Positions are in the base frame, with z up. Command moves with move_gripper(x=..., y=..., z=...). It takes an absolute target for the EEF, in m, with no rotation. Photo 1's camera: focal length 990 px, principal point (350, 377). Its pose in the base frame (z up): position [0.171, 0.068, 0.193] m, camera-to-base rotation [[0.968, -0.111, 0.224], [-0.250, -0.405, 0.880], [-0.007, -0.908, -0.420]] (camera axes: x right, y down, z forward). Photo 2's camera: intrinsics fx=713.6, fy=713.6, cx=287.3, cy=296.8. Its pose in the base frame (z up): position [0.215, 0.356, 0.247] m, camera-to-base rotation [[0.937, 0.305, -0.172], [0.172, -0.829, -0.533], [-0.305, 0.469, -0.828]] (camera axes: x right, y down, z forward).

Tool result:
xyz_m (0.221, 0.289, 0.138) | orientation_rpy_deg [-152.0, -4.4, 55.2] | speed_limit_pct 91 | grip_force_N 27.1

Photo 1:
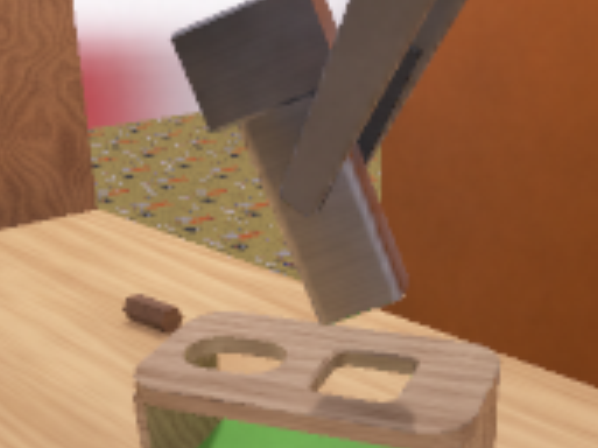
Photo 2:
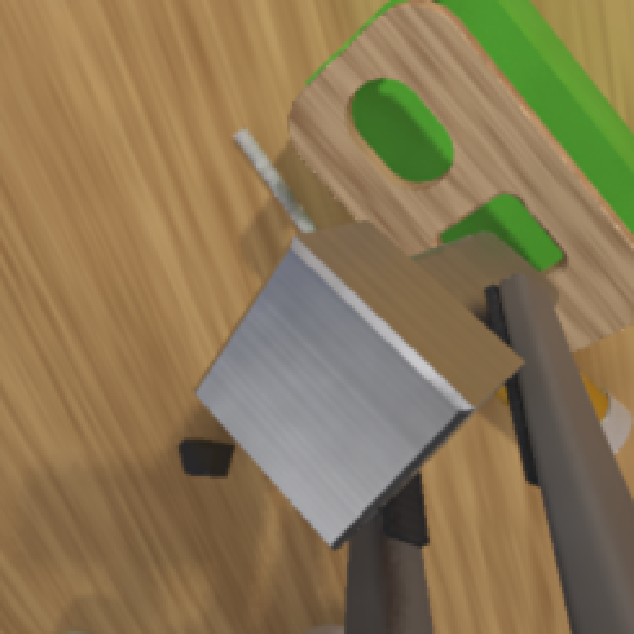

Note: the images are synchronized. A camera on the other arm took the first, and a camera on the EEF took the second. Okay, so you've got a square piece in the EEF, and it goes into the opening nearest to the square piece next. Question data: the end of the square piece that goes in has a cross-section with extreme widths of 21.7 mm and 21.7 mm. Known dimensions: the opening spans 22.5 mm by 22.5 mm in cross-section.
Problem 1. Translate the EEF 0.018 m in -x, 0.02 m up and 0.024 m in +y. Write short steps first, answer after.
Now at (0.221, 0.289, 0.138)
Move by (-0.018, 0.024, 0.020)
x: 0.221 - 0.018 = 0.203
y: 0.289 + 0.024 = 0.313
z: 0.138 + 0.020 = 0.158
Final answer: move_gripper(x=0.203, y=0.313, z=0.158)

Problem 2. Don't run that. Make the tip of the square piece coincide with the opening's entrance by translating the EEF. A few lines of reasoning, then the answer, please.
Now at (0.221, 0.289, 0.138)
Move by (0.000, 0.001, -0.020)
x: 0.221 + 0.000 = 0.221
y: 0.289 + 0.001 = 0.290
z: 0.138 - 0.020 = 0.118
Final answer: move_gripper(x=0.221, y=0.290, z=0.118)
